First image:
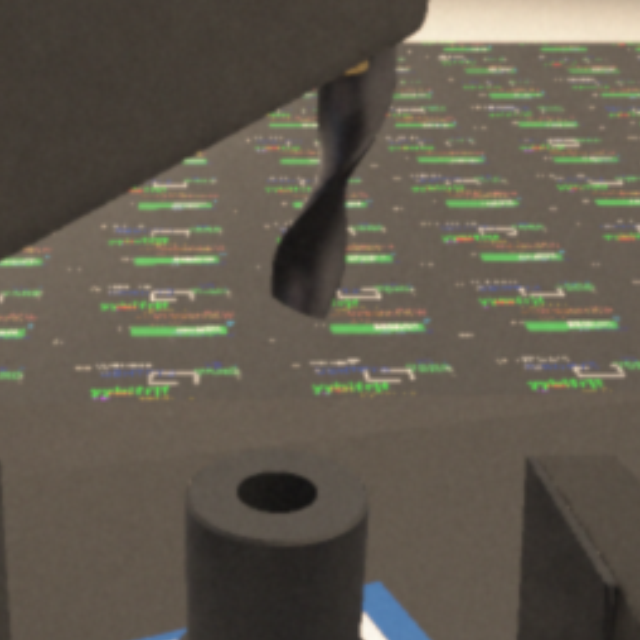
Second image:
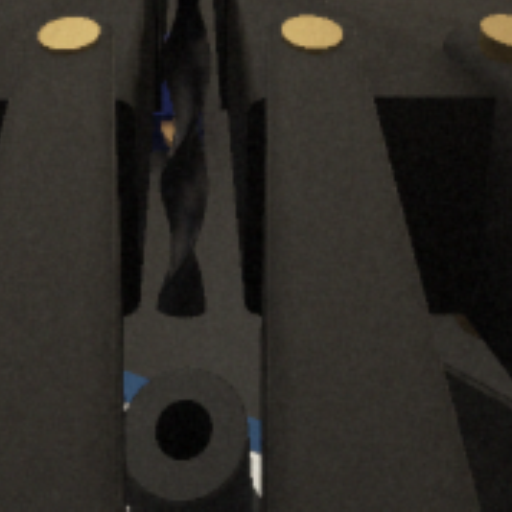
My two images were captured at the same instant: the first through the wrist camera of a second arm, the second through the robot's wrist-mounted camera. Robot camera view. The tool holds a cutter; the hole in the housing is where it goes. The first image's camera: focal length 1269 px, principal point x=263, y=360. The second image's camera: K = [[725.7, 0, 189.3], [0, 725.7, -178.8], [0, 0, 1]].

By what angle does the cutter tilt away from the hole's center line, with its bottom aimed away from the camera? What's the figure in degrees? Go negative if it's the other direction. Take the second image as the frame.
-12.5
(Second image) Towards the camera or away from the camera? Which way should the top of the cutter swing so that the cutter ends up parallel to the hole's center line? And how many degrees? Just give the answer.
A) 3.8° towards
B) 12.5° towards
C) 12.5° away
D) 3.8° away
B
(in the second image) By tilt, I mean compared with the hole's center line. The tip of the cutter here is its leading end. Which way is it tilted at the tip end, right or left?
left
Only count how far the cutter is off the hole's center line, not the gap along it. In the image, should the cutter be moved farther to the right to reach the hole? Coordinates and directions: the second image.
No
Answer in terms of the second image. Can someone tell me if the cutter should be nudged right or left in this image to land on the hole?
It should be nudged left.
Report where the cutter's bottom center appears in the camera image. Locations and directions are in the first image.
x=297, y=305
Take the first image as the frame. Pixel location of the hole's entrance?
x=277, y=491
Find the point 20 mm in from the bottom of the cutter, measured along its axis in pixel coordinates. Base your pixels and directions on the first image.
x=355, y=90
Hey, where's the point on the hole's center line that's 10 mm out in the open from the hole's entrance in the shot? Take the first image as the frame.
x=279, y=400
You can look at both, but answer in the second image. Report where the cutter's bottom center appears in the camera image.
x=180, y=309
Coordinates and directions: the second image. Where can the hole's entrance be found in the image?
x=183, y=428
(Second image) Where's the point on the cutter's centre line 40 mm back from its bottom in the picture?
x=187, y=13
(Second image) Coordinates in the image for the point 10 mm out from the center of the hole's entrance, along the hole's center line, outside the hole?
x=178, y=373
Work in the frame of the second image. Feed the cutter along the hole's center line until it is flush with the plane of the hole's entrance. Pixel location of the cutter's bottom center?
x=191, y=421
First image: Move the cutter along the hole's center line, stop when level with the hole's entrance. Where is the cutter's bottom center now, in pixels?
x=292, y=492
